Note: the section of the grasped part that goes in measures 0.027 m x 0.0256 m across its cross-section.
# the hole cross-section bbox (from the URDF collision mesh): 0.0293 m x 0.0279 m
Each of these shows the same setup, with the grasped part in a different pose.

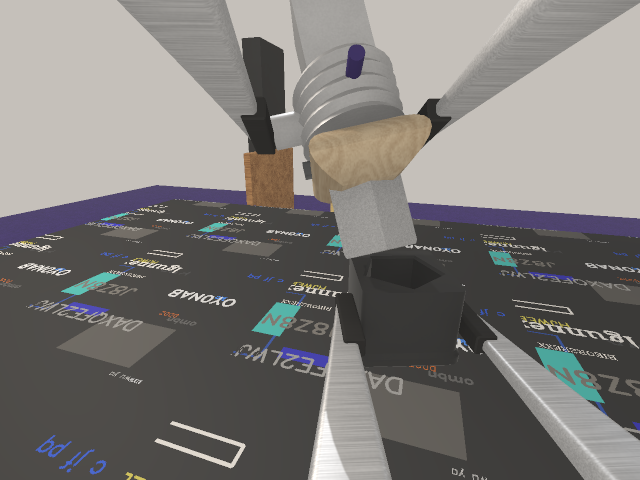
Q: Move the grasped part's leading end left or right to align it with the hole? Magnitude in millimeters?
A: 9 mm right
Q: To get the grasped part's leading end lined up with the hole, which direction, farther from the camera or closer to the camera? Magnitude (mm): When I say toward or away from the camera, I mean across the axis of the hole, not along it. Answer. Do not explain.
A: 6 mm farther
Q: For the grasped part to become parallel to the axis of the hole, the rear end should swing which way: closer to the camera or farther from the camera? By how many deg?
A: 21.4° closer
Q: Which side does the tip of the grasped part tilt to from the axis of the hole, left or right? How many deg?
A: 18.3° right
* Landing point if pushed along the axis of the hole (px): x=377, y=272
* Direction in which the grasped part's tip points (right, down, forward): [0.22, 0.97, -0.08]

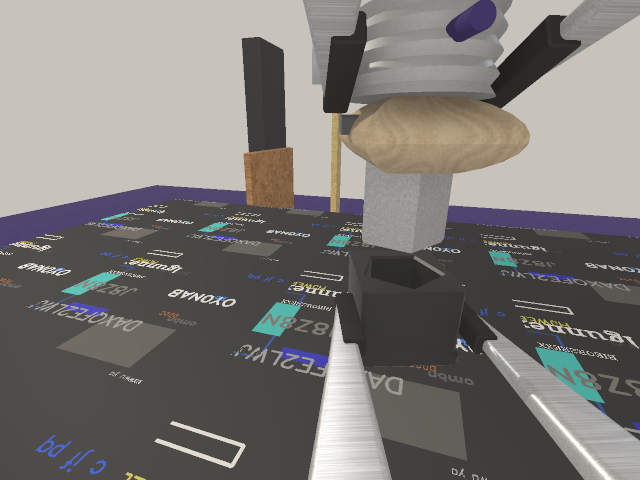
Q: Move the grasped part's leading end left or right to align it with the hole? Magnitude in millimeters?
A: 2 mm right
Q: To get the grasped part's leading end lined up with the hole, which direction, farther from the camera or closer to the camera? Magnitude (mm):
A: 14 mm farther
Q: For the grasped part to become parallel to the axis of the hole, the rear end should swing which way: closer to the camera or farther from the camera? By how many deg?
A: 0.0°
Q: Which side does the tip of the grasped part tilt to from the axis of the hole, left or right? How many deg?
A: 0.0°
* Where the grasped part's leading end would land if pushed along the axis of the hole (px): x=394, y=284
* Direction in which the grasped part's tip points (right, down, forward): [-0.01, 0.94, 0.34]

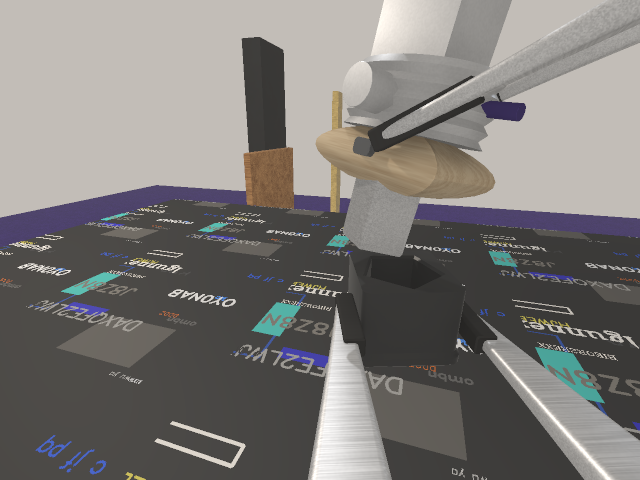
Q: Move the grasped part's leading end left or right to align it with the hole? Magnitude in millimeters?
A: 11 mm right
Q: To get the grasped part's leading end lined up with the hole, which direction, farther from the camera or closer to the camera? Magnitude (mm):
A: 6 mm closer
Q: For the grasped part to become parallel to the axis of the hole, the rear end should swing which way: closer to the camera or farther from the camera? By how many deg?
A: 3.8° closer
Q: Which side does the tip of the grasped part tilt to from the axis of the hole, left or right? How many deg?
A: 11.5° left
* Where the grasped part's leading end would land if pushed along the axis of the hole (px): x=373, y=260
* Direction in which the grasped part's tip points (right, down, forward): [-0.22, 0.92, 0.31]

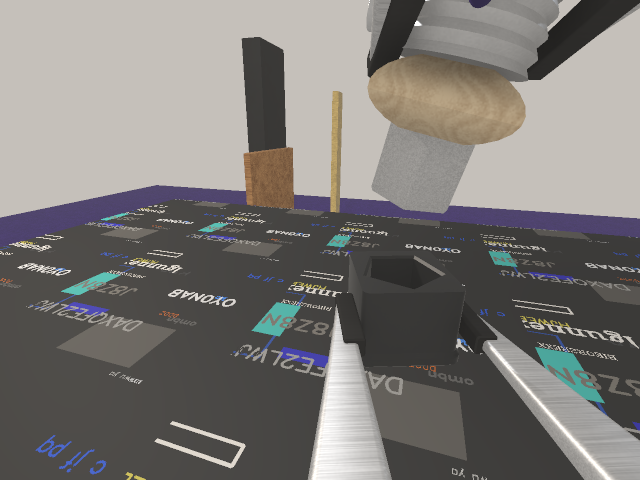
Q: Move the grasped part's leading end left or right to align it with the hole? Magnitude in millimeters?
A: 0 mm
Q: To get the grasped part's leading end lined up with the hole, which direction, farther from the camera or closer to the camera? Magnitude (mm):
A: 1 mm farther
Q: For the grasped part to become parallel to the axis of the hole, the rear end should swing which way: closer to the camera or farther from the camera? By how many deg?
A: 5.1° farther
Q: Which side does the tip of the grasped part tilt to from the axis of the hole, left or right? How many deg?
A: 13.7° left
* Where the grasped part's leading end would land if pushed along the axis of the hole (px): x=401, y=269
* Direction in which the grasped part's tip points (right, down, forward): [-0.21, 0.86, 0.47]

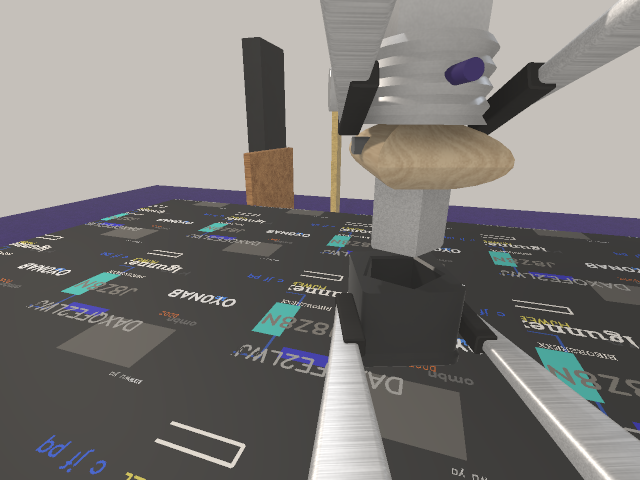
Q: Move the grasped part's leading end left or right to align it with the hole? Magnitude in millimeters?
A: 0 mm
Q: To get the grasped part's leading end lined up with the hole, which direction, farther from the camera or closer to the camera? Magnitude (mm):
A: 0 mm
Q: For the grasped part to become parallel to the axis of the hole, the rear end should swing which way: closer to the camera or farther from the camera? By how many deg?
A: 0.0°
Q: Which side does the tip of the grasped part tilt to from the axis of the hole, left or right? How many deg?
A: 0.0°
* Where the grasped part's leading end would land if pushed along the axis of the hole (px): x=400, y=268
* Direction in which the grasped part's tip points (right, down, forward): [-0.01, 0.94, 0.34]

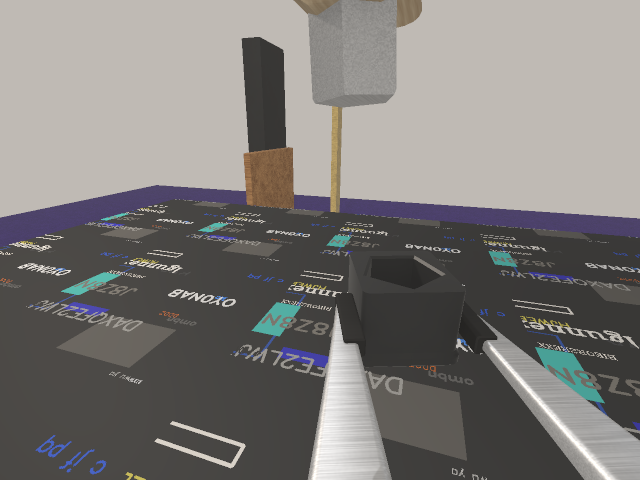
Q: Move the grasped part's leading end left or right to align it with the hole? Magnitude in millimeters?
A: 20 mm right
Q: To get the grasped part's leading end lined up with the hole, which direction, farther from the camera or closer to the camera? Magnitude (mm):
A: 5 mm farther
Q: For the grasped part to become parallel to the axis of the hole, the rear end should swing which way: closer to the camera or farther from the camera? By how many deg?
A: 4.9° closer
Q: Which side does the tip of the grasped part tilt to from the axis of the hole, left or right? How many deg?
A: 4.3° right
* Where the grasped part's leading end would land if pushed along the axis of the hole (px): x=349, y=269
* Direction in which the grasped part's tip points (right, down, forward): [0.05, 0.97, 0.25]

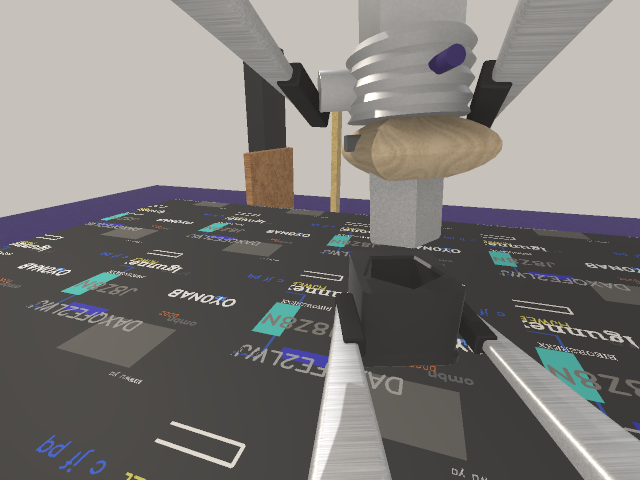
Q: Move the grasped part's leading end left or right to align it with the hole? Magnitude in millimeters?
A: 1 mm right
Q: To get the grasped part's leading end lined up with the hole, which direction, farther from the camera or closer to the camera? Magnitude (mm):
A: 2 mm closer
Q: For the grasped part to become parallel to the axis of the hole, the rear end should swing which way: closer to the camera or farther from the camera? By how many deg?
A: 2.5° closer
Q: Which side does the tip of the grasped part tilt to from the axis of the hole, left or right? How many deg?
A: 4.2° right
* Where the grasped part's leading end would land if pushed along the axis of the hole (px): x=399, y=266
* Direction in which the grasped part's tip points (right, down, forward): [0.05, 0.96, 0.28]

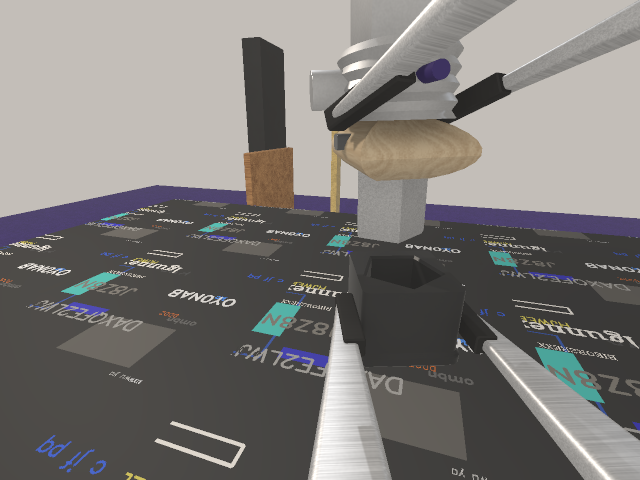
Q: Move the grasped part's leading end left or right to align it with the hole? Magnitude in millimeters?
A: 7 mm right
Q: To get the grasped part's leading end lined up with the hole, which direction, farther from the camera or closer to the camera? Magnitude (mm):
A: 9 mm closer
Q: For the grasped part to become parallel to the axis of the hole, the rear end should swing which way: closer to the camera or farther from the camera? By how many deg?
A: 0.6° farther
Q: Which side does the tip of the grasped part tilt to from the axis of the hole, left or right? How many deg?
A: 1.9° right
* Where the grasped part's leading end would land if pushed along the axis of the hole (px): x=385, y=258
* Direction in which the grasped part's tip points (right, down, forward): [0.03, 0.94, 0.34]
